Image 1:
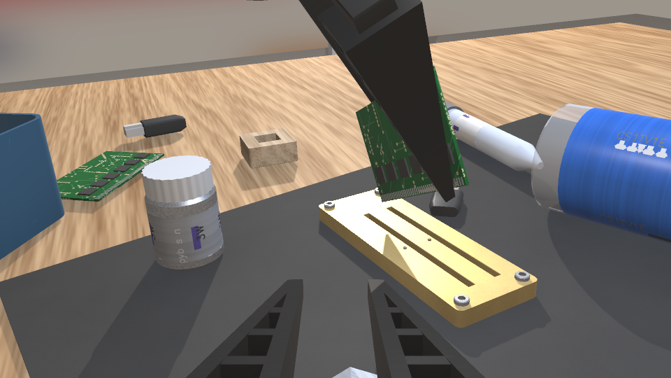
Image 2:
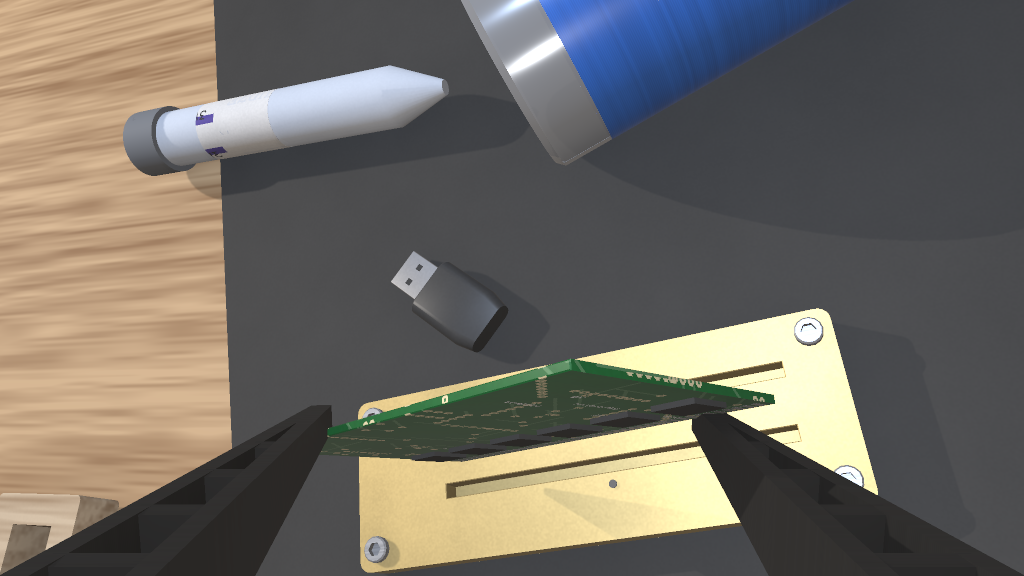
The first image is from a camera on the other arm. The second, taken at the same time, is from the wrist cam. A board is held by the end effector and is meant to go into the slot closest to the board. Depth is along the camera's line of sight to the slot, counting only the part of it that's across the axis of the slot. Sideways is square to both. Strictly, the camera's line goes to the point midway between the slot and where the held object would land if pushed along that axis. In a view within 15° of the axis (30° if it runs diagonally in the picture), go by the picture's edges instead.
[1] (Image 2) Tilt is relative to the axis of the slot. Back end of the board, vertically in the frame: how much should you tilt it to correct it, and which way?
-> 18°, up
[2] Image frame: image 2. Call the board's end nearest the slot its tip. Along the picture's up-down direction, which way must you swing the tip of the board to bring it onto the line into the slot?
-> Downward
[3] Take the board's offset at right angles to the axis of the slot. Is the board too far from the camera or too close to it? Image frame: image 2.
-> Too close to the camera, by 2 mm.
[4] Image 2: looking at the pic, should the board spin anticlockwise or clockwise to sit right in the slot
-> anticlockwise
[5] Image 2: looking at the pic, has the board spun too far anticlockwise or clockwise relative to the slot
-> clockwise
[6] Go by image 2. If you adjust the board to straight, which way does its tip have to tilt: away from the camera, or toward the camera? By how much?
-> Away from the camera, 20 degrees
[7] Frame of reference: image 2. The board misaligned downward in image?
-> No
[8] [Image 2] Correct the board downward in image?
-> Yes
